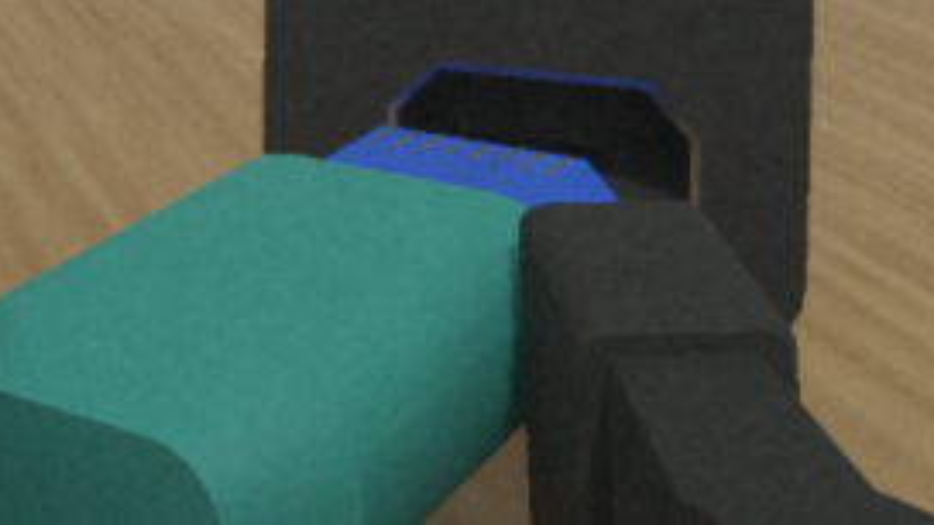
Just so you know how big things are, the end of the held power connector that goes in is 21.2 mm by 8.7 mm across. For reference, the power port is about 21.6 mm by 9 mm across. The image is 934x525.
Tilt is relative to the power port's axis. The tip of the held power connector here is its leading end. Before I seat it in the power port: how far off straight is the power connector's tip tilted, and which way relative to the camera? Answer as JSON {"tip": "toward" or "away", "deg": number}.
{"tip": "toward", "deg": 5.9}
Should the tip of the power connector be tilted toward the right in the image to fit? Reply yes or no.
no
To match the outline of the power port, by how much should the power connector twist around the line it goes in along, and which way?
Clockwise, 3.3°.
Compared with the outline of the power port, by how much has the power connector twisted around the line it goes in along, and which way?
Anticlockwise, 3.3°.
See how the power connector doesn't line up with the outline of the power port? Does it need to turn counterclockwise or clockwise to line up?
clockwise
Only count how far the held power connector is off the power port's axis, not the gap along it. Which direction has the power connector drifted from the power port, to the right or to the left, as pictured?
It has drifted to the left.
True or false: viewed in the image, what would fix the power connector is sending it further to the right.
True
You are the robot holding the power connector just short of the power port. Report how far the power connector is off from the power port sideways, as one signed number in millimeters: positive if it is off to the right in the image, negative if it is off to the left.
-2.4 mm
